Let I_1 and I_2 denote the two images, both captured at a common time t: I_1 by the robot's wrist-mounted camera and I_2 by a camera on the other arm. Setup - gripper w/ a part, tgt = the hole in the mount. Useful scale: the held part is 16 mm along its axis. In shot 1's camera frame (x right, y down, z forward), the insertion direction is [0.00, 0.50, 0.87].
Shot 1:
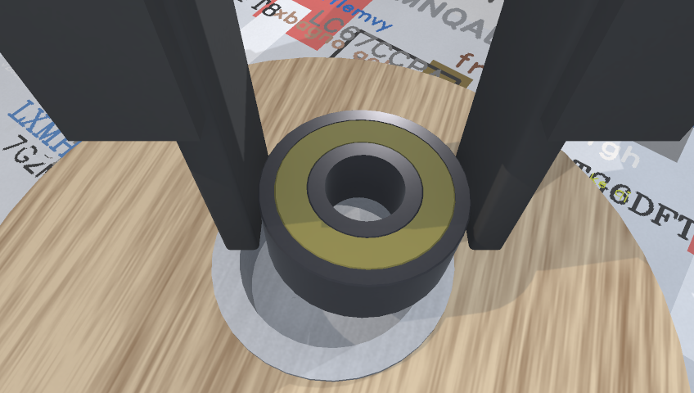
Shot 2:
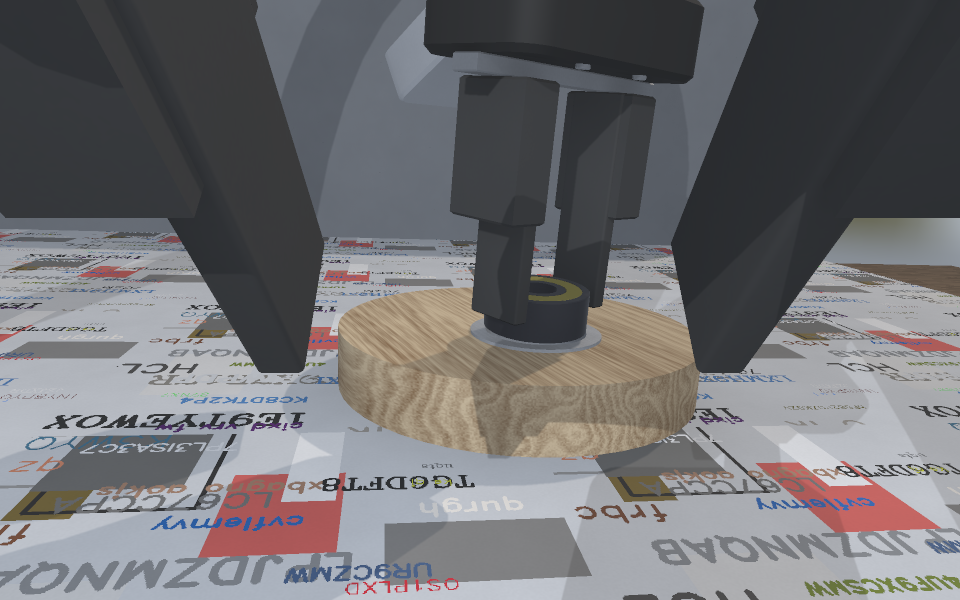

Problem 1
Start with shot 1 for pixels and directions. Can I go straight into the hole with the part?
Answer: No. Tilt the part's back end 2.3 degrees to the left and 3.7 degrees toward the viewer, pivoting on its bottom. Shift the part 6.0 mm to the left and 4.3 mm toward the viewer. Then push it straight in.
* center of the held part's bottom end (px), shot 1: (359, 226)
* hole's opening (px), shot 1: (333, 252)
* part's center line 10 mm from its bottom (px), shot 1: (363, 202)
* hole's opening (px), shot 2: (535, 330)
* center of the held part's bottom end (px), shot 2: (534, 325)
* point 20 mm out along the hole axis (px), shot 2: (538, 283)
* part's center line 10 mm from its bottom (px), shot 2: (536, 301)
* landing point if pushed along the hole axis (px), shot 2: (533, 335)
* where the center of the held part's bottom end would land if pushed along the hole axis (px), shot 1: (359, 235)

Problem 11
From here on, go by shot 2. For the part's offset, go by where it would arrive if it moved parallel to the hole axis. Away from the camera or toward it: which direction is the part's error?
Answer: Toward the camera.

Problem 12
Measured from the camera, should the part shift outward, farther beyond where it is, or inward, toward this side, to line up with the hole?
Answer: Outward
